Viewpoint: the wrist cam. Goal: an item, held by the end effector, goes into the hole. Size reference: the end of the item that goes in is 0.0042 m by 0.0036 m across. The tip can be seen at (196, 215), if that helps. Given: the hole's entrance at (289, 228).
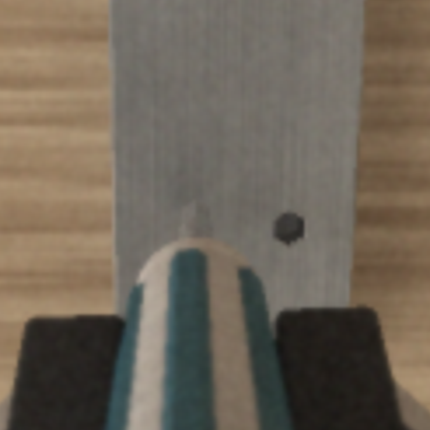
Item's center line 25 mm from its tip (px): (197, 266)
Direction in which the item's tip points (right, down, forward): [0.00, -0.36, 0.93]
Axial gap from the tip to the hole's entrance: 0.0065 m
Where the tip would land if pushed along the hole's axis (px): (192, 204)
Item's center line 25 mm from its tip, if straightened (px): (210, 265)
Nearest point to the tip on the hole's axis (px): (296, 240)
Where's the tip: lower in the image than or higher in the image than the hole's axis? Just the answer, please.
Higher
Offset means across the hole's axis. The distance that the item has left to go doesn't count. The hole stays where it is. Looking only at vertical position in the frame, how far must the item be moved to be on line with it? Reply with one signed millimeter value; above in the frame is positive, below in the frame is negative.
-3.5 mm
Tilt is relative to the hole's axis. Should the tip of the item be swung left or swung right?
It should be swung left.
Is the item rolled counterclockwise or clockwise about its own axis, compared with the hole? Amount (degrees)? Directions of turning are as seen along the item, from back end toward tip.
Unclear from this view: somewhere between 15° clockwise and 12° counterclockwise. I'd look again from closer, or from another side.
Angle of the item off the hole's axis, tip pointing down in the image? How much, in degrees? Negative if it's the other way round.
0
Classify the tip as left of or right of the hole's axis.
Left
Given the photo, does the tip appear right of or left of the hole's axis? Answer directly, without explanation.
Left
